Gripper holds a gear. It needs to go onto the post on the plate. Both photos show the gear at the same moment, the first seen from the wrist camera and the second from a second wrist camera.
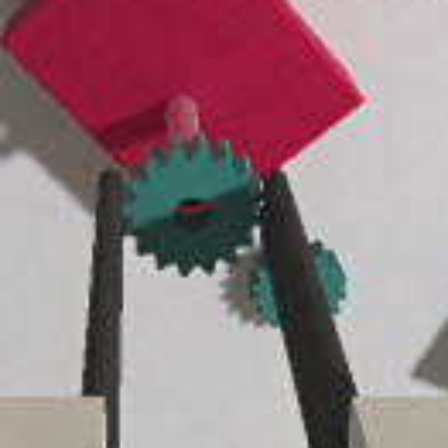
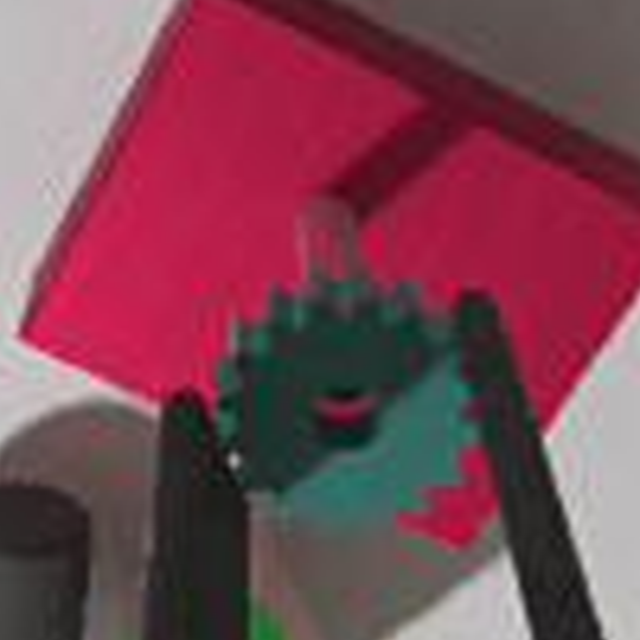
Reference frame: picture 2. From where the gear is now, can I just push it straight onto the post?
Yes. It's lined up and straight, so push it straight on.
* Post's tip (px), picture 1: (190, 192)
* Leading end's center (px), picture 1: (190, 195)
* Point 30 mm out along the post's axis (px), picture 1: (200, 280)
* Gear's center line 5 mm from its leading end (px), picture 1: (191, 208)
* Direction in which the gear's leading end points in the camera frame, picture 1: [0.04, -0.42, 0.91]
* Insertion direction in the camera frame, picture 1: [0.03, -0.42, 0.91]
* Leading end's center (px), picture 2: (342, 382)
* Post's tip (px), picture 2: (342, 376)
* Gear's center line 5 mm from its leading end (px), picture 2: (345, 405)
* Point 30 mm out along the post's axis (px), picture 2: (360, 539)
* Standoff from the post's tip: 1.1 mm
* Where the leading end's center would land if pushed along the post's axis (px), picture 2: (342, 376)
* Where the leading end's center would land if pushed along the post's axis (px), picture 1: (190, 192)
